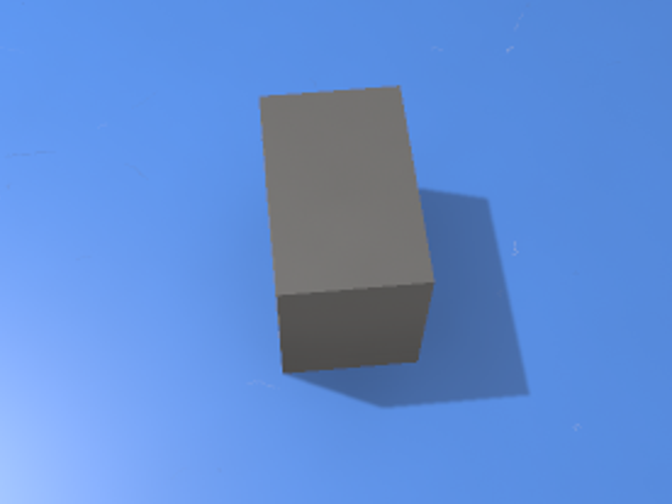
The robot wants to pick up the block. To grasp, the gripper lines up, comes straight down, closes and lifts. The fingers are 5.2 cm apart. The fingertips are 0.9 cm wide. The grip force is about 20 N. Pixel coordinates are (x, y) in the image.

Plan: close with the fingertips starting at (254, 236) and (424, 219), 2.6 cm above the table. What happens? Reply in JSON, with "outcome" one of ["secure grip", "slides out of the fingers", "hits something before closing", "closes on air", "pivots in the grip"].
{"outcome": "secure grip"}
